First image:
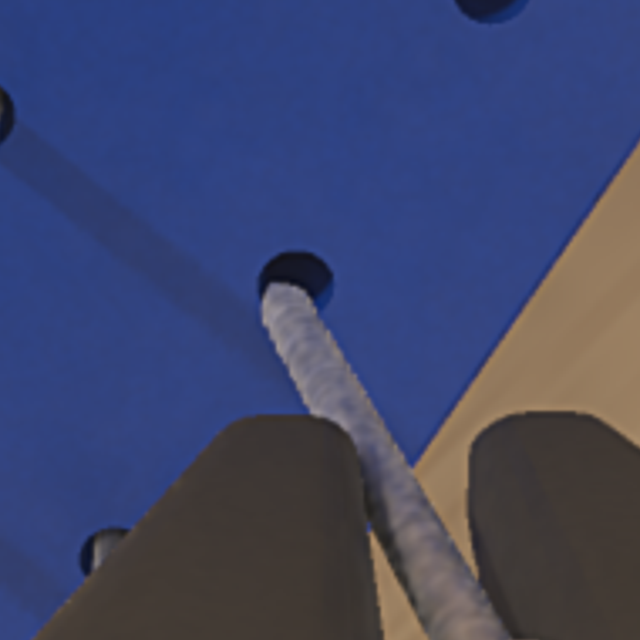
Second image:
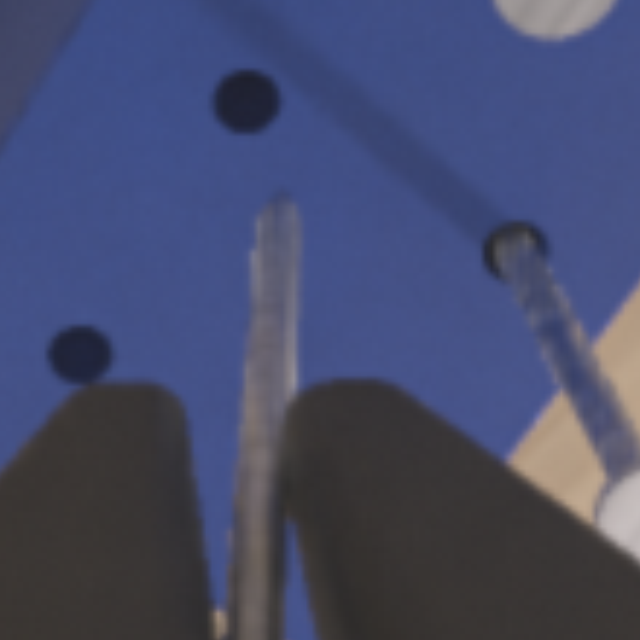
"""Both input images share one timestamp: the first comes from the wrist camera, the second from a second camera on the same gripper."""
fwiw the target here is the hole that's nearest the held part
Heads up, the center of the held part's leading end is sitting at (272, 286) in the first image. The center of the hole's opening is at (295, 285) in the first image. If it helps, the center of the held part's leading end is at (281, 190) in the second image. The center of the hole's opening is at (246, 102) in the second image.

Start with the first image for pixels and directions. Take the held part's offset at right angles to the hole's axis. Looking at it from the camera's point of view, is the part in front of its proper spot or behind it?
front
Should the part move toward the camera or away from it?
away
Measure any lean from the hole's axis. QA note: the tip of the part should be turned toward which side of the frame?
Right
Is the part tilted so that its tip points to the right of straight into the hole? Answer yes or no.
no
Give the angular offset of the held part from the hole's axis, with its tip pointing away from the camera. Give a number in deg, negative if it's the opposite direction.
6.3
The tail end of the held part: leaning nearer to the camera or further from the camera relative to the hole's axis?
nearer
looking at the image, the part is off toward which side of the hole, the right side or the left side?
the left side
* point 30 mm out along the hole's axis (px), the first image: (324, 568)
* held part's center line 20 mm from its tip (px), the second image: (269, 379)
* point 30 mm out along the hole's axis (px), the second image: (304, 311)
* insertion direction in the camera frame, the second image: [0.00, -0.33, 0.95]
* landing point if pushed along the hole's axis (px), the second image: (269, 148)
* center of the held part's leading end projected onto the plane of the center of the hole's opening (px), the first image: (268, 234)
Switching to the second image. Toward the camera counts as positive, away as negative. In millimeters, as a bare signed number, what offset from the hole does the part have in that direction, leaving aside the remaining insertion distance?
-4
